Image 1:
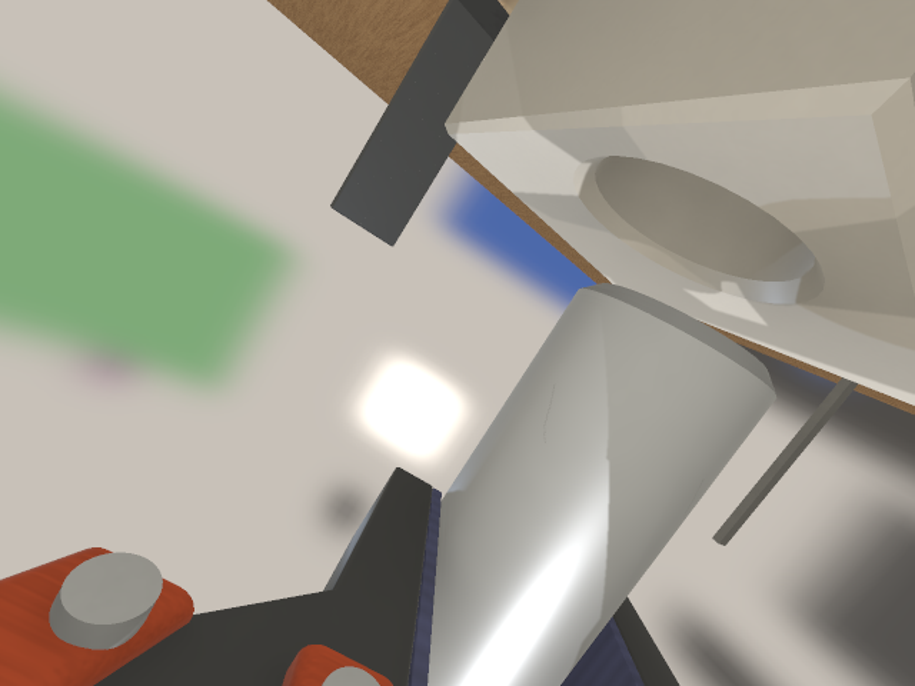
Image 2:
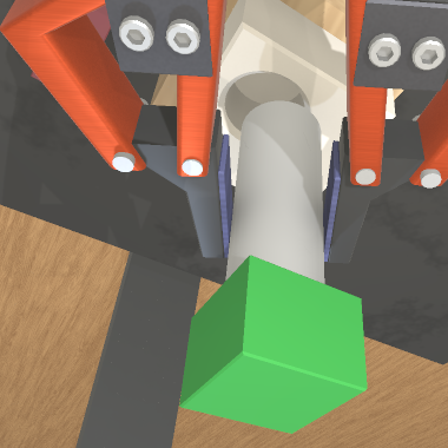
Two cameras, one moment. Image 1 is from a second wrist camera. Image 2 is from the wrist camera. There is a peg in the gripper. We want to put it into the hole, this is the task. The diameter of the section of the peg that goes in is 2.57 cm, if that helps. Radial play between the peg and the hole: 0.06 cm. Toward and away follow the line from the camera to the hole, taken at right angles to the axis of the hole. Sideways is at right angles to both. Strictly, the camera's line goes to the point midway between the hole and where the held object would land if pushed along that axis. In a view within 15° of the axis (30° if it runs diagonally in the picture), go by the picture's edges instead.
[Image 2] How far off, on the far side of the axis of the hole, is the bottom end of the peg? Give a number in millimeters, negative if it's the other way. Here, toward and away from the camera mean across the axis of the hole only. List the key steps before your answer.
Image 2: tip at (281, 130), hole at (264, 112)
Image 1: tip at (675, 327), hole at (680, 236)
Let g be the gap along the axis, d the offset away from image 2's camera, and s the offset to the right in image 2
s ≈ 6.1 mm
In image 2 it looks 4.9 mm out along the axis: 0.61 g + 0.79 d - 0.02 s = 4.9
In image 1 it looks 9.6 mm out along the axis: 0.94 g + 0.3 d + 0.14 s = 9.6
Solving: g = 9.7 mm, d = -1.1 mm
Answer: -1.1
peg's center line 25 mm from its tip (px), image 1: (566, 484)
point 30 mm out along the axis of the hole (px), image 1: (542, 428)
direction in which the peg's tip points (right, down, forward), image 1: [0.52, -0.84, -0.13]
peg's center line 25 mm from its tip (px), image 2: (279, 185)
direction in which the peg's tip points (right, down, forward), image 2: [-0.01, -0.81, 0.59]
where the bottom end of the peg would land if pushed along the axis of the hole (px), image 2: (283, 111)
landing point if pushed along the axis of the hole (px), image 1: (722, 263)

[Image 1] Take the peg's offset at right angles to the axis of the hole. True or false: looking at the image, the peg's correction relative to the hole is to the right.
False
